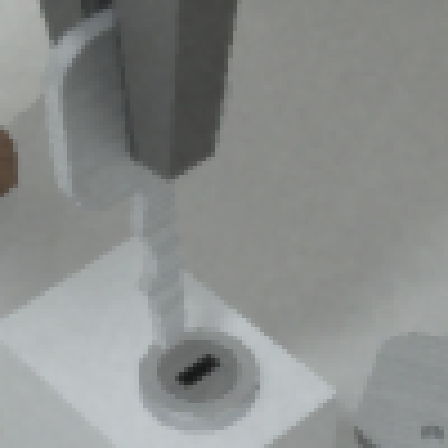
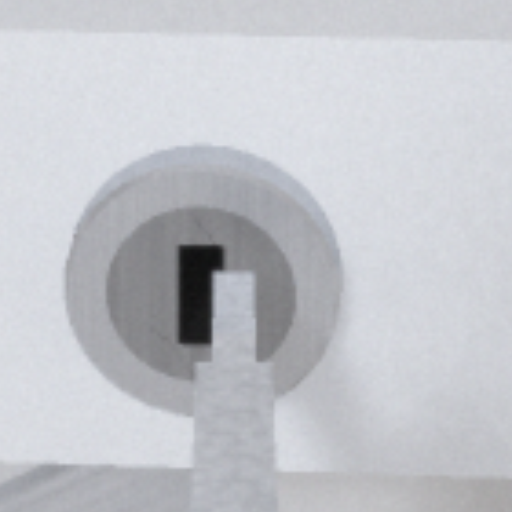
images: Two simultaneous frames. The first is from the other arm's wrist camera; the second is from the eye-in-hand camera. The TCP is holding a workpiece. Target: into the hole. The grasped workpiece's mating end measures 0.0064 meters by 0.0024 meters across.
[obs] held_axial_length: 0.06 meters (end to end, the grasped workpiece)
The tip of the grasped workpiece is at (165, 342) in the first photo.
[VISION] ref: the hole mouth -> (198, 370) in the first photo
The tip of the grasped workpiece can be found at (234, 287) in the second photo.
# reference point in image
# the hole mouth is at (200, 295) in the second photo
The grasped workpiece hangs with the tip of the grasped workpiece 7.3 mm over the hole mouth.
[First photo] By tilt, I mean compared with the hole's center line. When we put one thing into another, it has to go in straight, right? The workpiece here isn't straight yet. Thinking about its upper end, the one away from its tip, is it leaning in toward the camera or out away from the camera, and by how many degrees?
Out away from the camera, 3 degrees.
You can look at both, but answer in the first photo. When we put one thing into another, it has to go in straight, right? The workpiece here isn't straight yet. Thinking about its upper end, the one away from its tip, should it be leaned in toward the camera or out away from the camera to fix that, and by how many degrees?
In toward the camera, 3 degrees.
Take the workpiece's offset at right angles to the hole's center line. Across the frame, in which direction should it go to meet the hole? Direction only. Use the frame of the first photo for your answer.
right
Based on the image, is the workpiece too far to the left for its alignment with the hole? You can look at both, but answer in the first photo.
Yes
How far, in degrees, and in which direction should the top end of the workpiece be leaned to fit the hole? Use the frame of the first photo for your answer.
2° to the right
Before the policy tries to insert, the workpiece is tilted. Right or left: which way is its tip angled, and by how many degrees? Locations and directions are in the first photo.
Right, 2 degrees
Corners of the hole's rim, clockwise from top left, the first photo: (173, 377), (208, 353), (222, 364), (187, 389)
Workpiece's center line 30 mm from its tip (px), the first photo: (149, 186)
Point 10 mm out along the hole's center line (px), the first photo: (197, 326)
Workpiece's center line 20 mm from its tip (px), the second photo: (234, 444)
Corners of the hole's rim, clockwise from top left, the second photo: (176, 244), (224, 245), (225, 345), (177, 344)
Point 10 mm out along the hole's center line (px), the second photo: (187, 364)
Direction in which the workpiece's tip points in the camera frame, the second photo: [0.00, -0.31, 0.95]
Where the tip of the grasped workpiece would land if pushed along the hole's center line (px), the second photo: (241, 239)
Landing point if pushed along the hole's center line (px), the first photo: (166, 374)
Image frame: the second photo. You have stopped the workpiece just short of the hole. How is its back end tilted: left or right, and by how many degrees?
Right, 4°
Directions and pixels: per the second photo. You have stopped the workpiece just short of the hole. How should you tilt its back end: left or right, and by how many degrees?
Left, 4°
